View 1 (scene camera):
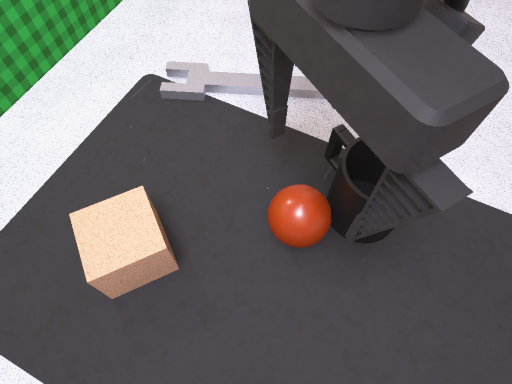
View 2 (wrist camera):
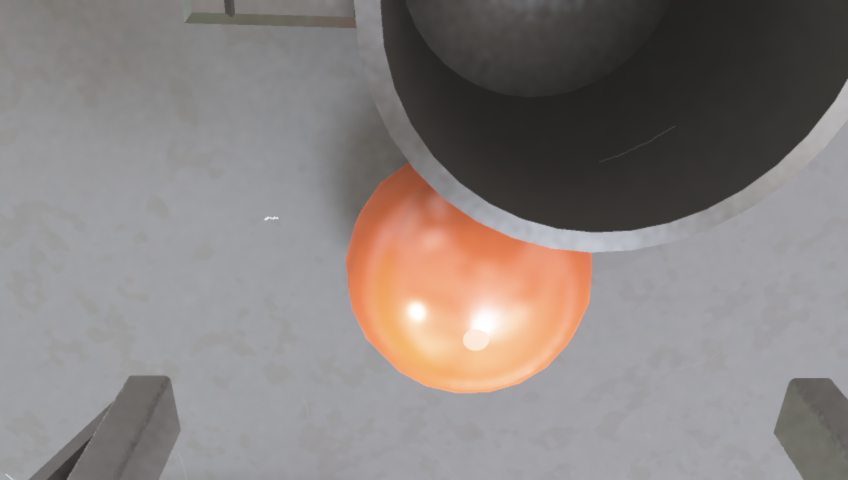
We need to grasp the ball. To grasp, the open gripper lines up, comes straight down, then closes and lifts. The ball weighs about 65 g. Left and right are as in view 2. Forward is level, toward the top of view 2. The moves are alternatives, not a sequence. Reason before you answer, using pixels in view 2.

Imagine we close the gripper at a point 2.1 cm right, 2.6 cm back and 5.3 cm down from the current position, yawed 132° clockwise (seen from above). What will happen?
Open fingertips: (408, 455) and (706, 210)
Their height above the table: 3.3 cm
Way in: clear.
The fingers overlap it by 1.5 cm from their tips.
They meet a corner or a slope.
That's too steep for friction to hold.
Answer: It slips out as the fingers close.

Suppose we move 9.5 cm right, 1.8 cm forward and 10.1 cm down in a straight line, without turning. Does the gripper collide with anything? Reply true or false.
Path of the gripper's tip: (479, 404) to (788, 120)
Height above the table: 8.6 cm to -1.5 cm
After 5.1 cm, a finger hits the ball at (387, 288).
Answer: true

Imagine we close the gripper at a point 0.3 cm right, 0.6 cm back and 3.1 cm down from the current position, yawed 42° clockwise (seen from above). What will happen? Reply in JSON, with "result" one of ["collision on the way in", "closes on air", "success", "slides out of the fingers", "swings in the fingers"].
Open fingertips: (290, 181) and (636, 450)
Their height above the table: 5.5 cm
Way in: clear.
The fingers overlap it by 0.4 cm from their tips.
They meet a corner or a slope.
That's too steep for friction to hold.
Answer: {"result": "slides out of the fingers"}

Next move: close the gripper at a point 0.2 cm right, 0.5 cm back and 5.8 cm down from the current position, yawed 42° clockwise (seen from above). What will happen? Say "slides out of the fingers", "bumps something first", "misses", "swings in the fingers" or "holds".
Open fingertips: (302, 128) and (604, 374)
Their height above the table: 2.9 cm
Way in: clear.
The fingers overlap it by 3.1 cm from their tips.
Width at the pads: 5.9 cm
Once gripped, the pads press on it head-on.
Weight: about 65 g
Center of mass: (467, 268), 0.1 cm horizontally from the middle of where it's gripped
The pads can hold that.
Answer: holds

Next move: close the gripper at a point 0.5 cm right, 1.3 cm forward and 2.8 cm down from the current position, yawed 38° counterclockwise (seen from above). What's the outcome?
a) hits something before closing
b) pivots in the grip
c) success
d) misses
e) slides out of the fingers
Open fingertips: (300, 380) and (732, 100)
Their height above the table: 5.8 cm
Way in: a finger hits the mug at (840, 122).
Answer: a
